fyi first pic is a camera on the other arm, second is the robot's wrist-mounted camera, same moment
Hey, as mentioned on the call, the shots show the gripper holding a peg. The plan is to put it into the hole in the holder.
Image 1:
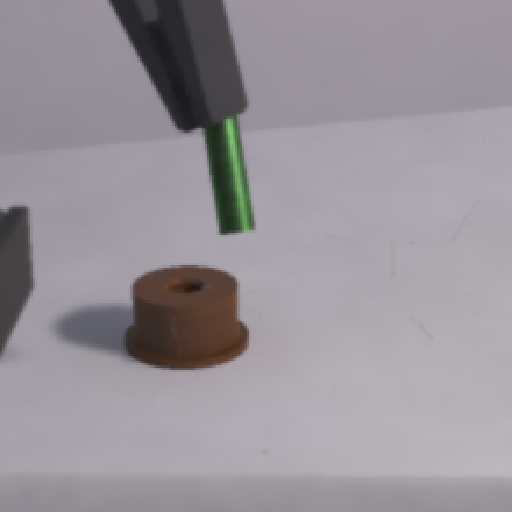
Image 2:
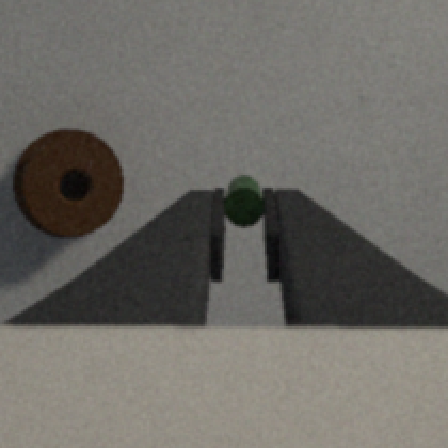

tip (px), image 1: (237, 232)
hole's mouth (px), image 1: (184, 285)
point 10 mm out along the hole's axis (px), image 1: (183, 240)
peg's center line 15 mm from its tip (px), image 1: (224, 151)
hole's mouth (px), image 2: (74, 186)
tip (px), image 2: (243, 191)
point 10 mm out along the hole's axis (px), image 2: (80, 189)
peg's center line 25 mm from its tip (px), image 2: (244, 204)
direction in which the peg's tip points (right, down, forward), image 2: [0.08, -0.04, 1.00]
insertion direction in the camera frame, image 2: [-0.27, -0.02, 0.96]
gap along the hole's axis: 23 mm
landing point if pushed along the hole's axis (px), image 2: (211, 184)
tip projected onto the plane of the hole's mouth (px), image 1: (240, 345)
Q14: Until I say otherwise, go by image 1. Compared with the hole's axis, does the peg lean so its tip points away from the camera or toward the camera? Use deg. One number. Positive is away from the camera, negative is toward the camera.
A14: -19
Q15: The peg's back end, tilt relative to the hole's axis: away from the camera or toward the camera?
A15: away
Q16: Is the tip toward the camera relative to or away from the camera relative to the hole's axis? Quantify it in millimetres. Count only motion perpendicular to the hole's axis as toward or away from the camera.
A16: toward, 30 mm
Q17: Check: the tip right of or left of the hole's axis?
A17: right
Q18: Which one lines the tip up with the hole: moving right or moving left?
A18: left
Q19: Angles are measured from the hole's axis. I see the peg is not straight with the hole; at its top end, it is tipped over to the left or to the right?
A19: It is tipped to the left.
